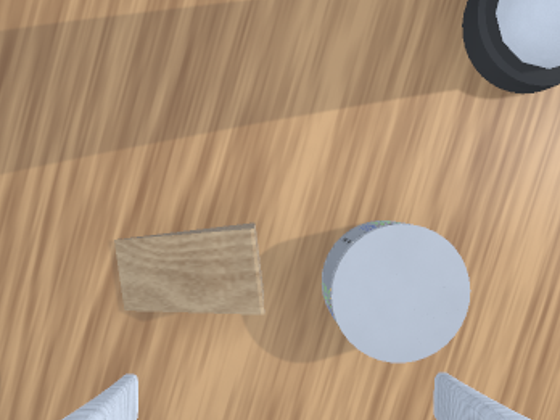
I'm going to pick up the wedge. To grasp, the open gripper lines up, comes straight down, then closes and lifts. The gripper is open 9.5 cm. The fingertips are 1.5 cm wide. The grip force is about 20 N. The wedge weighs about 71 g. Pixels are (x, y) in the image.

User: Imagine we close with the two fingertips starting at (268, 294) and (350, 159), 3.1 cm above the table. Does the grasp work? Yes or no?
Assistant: No
